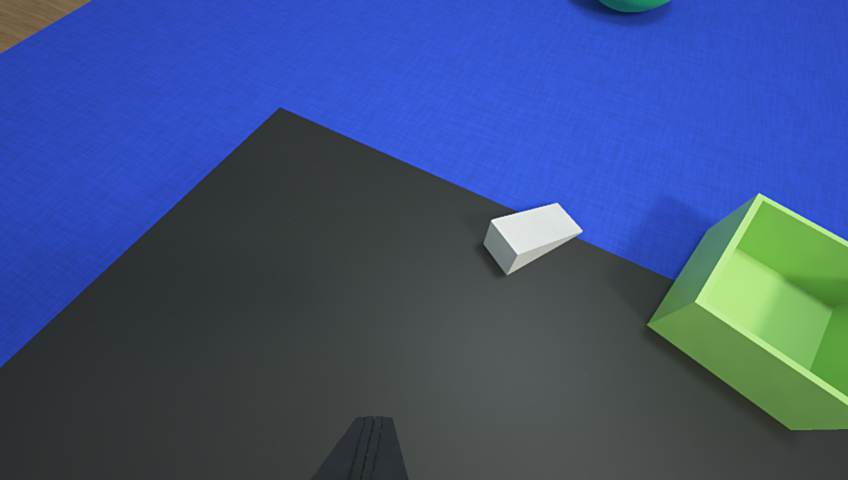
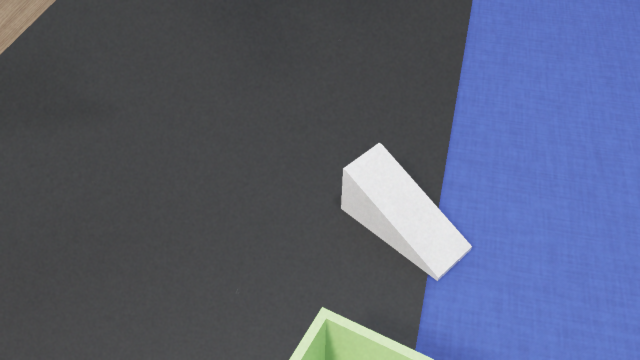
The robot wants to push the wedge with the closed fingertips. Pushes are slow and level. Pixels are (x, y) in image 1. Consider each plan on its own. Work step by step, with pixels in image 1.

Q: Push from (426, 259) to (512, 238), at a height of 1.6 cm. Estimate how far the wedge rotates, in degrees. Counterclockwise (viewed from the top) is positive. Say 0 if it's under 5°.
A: Center of mass: (526, 236)
Looking along the push, its line passes 0.1 cm right of the center of mass.
That leaves almost no lever to turn it.
Answer: 0

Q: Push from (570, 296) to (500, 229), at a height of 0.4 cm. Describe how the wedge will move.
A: Center of mass: (526, 236)
Looking along the push, its line passes 0.6 cm left of the center of mass.
Pushing on the left turns it clockwise.
Answer: It slides, and turns clockwise by about 45° (seen from above).
